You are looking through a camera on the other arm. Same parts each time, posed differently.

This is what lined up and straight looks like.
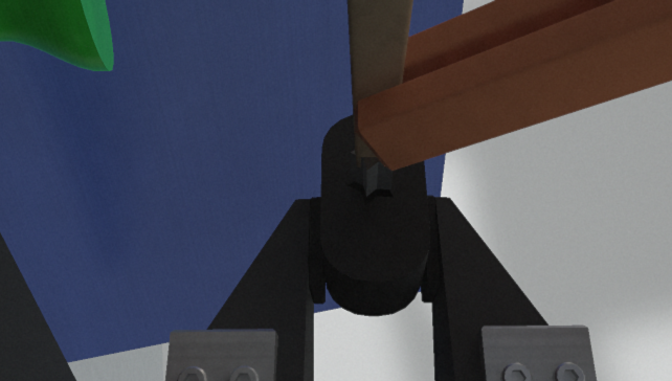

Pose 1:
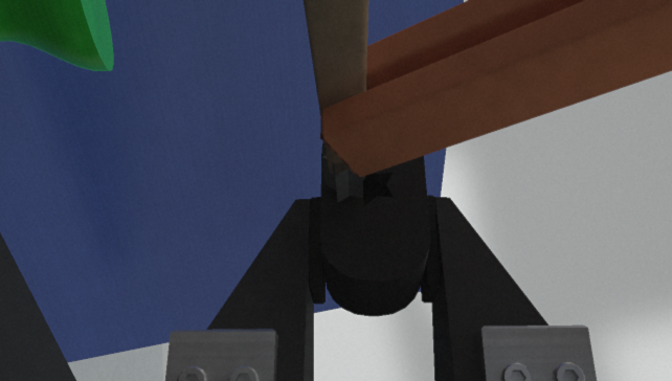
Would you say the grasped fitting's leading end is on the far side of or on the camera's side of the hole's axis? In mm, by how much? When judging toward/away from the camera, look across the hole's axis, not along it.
1 mm to the camera's side
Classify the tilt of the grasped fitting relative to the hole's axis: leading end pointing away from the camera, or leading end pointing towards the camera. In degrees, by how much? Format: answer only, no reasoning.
2° towards
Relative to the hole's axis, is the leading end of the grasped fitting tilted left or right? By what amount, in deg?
1° right

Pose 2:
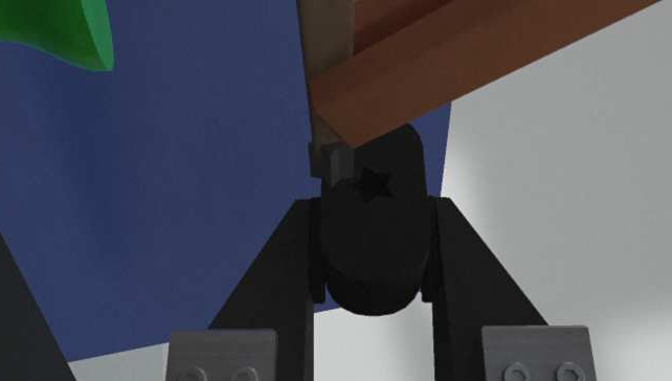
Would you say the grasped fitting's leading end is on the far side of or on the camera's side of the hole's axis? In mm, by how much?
0 mm
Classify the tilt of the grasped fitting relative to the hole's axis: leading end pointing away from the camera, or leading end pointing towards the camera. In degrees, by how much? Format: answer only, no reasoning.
8° towards
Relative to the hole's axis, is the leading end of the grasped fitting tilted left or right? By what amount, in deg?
0°

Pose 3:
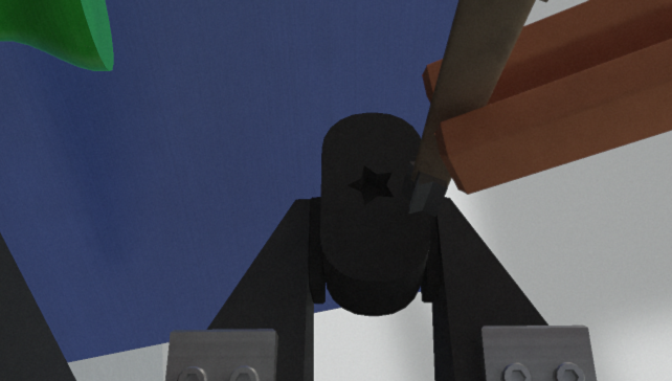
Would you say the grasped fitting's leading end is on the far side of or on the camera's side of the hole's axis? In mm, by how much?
5 mm to the camera's side
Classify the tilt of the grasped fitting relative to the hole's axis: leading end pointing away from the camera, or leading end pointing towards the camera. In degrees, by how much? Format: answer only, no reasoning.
4° towards
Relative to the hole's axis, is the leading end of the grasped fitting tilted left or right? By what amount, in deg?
6° left
